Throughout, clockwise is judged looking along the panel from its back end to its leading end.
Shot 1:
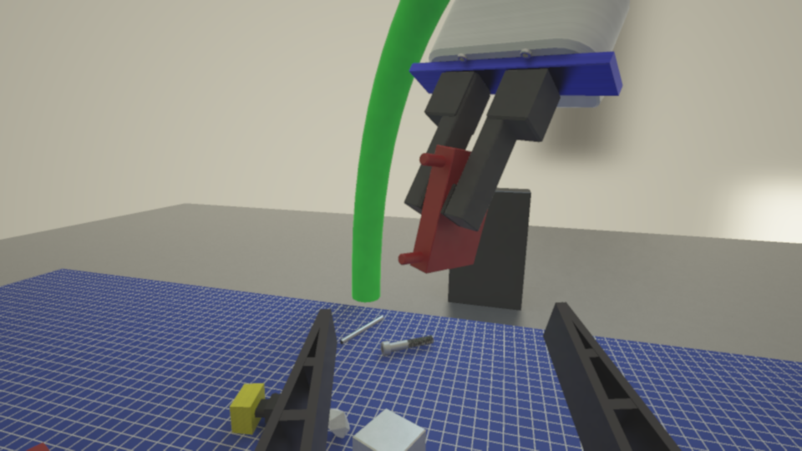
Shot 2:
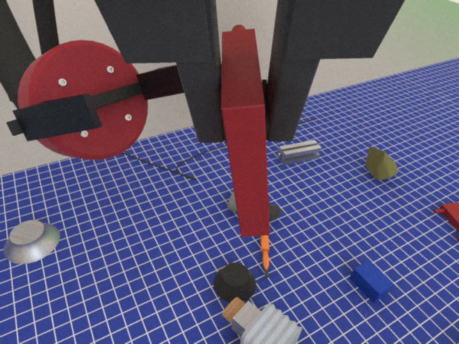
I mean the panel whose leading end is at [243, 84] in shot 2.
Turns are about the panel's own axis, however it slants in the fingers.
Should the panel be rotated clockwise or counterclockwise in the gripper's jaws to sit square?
Clockwise
